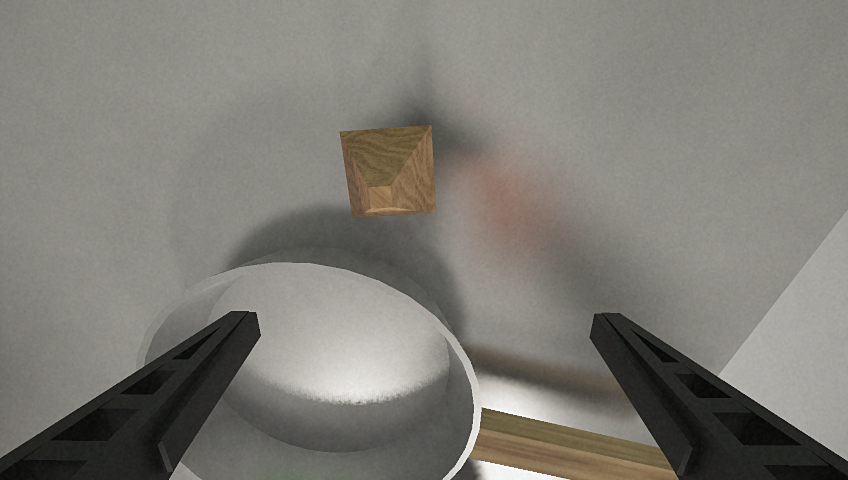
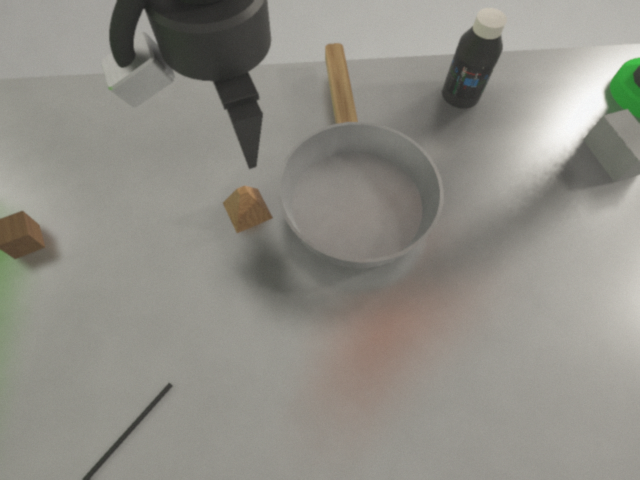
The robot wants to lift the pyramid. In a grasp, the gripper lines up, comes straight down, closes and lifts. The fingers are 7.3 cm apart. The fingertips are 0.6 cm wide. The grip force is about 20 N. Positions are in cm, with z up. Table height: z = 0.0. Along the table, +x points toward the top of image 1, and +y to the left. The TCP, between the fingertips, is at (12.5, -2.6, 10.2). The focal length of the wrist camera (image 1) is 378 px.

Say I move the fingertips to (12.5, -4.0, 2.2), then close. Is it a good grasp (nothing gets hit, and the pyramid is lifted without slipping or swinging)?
No.

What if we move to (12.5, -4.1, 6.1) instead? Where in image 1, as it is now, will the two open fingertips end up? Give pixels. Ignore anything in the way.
(357, 247) and (584, 248)

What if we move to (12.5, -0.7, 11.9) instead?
(118, 376) and (523, 379)

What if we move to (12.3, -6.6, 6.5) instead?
(435, 260) and (669, 261)
